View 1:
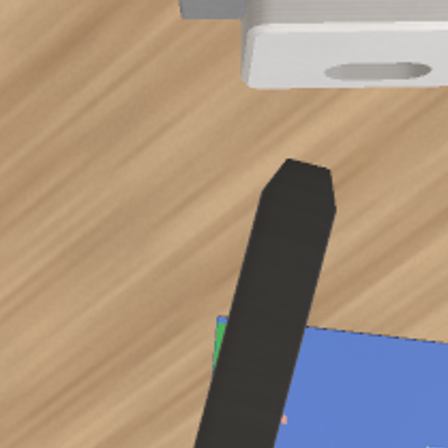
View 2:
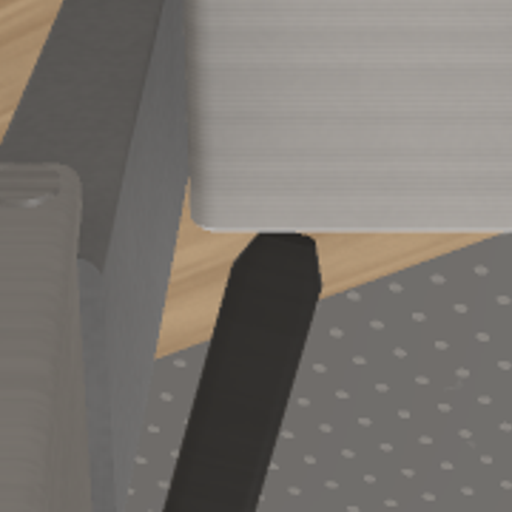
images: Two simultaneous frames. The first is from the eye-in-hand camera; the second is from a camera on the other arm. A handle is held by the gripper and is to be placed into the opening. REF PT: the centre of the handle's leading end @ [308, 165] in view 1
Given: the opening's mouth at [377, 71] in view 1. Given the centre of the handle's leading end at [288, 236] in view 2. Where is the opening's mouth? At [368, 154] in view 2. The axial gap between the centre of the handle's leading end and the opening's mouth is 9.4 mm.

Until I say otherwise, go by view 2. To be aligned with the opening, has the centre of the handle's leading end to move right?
Yes

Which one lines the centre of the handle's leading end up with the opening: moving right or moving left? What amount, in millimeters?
7 mm right

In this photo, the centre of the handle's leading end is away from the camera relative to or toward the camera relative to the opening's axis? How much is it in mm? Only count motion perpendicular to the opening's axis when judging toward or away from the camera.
3 mm away

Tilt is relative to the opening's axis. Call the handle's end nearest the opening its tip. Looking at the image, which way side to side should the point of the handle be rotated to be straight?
Left

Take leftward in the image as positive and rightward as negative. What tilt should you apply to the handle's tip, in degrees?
16°
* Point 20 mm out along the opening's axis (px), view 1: [380, 258]
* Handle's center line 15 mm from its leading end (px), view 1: [273, 299]
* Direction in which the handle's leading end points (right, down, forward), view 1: [0.26, -0.97, 0.03]
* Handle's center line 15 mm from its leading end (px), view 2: [247, 379]
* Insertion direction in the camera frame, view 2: [0.00, -0.96, -0.30]
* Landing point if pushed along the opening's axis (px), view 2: [286, 140]
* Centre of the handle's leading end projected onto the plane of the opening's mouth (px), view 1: [307, 79]
